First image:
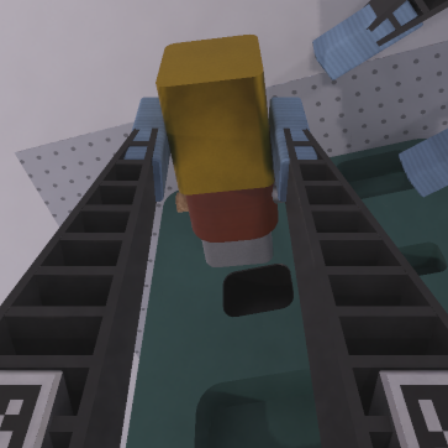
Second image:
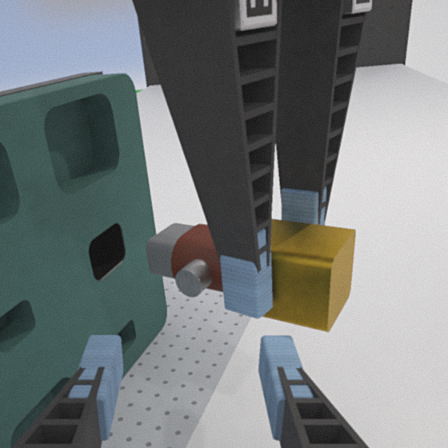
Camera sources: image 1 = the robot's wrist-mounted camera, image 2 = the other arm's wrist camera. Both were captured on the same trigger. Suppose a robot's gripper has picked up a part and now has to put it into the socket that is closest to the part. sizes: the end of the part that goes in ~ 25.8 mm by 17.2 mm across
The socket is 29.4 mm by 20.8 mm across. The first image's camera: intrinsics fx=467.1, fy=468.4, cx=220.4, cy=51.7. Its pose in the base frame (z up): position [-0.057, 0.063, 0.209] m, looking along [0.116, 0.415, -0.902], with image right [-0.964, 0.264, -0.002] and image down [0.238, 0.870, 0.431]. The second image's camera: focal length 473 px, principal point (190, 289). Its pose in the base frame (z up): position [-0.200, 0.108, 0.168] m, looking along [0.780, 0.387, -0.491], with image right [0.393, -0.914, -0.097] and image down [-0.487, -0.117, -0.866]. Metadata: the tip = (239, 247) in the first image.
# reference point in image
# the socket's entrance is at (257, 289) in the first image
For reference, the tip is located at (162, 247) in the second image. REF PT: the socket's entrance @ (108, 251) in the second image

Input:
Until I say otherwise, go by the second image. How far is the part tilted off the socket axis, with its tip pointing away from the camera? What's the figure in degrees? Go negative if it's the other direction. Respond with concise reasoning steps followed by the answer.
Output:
If it were straight, the part would be seen about 63° from end-on
It's seen about 57° from end-on
Its back end leans 63 - 57 = 6° nearer to the camera, so its tip points further from the camera
=> 6
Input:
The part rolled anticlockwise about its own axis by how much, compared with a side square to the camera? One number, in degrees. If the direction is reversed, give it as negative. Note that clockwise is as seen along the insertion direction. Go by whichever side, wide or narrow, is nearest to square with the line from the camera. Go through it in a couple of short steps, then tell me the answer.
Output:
Across its tip, its midline runs from (160, 231) to (164, 263)
Square to the camera, that would run from (165, 230) to (159, 265)
So it's rolled about 30° anticlockwise
=> 30
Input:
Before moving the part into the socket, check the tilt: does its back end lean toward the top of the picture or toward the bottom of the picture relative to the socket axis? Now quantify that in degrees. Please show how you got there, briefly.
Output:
Tip at (162, 247)
50 mm back along its center line: (263, 265)
If it were straight, that would be at (268, 257)
The difference has a component of 8.8 px toward the bottom of the picture
At about 2.41 px/mm, that's 8.8 / 2.41 = 3.7 mm
Its back end leans asin(3.7 / 50) = 4° that way, so its tip points toward the top of the picture
=> down, 4°
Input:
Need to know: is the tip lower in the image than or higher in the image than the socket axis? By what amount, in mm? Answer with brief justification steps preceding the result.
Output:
Tip at (162, 247), socket at (108, 251)
Gap along the axis ≈ 30.7 mm
Pushed straight in, it lands at (106, 242)
Its miss has a component of 8.8 px toward the top of the picture
Scale that way ≈ 2.05 px/mm
Offset = 8.8 / 2.05 = 4.3 mm
=> higher, 4.3 mm
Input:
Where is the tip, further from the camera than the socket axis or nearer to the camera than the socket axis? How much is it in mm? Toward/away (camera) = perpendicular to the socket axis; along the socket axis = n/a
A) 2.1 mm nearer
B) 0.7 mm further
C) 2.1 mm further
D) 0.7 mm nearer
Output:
A
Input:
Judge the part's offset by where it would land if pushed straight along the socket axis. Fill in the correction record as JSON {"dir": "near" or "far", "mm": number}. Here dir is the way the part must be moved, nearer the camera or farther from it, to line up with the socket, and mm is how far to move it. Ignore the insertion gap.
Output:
{"dir": "far", "mm": 2.1}
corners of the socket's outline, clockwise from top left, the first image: (223, 274), (288, 262), (294, 305), (223, 318)
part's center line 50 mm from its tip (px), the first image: (223, 142)
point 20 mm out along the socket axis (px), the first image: (245, 256)
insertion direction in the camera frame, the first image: [0.26, 0.87, 0.42]
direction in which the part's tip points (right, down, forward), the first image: [0.13, 0.90, 0.42]
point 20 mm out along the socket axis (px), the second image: (143, 255)
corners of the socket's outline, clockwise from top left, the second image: (87, 244), (119, 220), (126, 257), (96, 284)
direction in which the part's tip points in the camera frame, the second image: [-0.85, -0.19, 0.49]
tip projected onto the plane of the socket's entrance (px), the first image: (257, 299)
